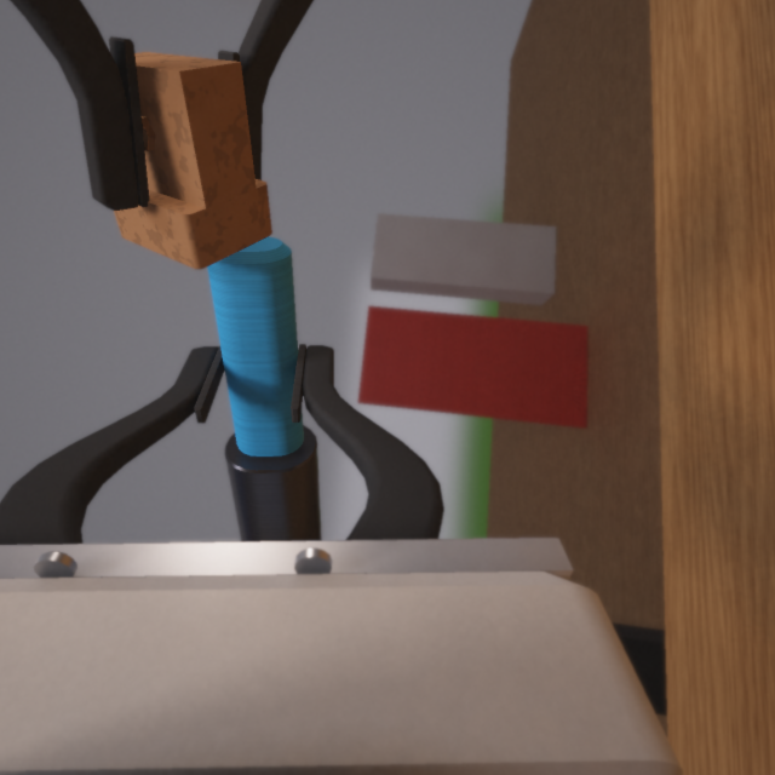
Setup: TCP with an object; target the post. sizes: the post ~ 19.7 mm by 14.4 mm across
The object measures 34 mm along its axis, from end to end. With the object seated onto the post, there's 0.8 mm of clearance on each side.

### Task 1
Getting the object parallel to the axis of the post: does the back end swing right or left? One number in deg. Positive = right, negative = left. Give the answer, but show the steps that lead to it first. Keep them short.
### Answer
Leading end at (197,235)
30 mm back along its center line: (165,85)
If it were straight, that would be at (171,83)
The difference has a component of 5.0 px left
At about 5.49 px/mm, that's 5.0 / 5.49 = 0.9 mm
Its back end leans asin(0.9 / 30) = 2° that way, so its leading end points right
Answer: 2
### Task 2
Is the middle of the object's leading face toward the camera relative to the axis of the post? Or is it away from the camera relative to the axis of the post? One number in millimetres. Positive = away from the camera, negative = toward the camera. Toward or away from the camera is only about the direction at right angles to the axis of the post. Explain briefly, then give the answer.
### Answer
Leading end at (197,235), post at (248,243)
Gap along the axis ≈ 2.0 mm
Pushed straight on, it lands at (199,243)
Its miss has a component of 4.3 px away from the camera
Scale that way ≈ 1.41 px/mm
Offset = 4.3 / 1.41 = 3.0 mm
Answer: 3.0
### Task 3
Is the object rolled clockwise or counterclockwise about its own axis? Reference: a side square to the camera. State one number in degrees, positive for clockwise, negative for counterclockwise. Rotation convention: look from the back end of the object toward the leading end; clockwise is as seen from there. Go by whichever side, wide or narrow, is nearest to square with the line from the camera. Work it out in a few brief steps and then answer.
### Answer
Across its leading end, its midline runs from (156,253) to (234,219)
Square to the camera, that would run from (146,242) to (246,228)
So it's rolled about 35° counterclockwise
Answer: -35
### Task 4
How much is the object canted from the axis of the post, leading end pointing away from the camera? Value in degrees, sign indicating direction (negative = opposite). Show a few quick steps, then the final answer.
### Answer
If it were straight, the object would be seen about 73° from end-on
It's seen about 67° from end-on
Its back end leans 73 - 67 = 6° toward the camera, so its leading end points away from the camera
Answer: 6
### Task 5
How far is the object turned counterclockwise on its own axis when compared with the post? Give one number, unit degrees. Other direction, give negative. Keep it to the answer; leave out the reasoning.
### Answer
-37
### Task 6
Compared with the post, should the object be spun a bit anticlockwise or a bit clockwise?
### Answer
anticlockwise
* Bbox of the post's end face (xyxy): [213, 236, 282, 251]
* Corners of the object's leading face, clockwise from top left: (119,237), (196,207), (275,233), (198,272)
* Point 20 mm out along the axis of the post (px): (237,149)
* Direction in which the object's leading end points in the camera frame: [0.01, 0.78, 0.62]
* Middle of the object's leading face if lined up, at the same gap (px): (247,235)
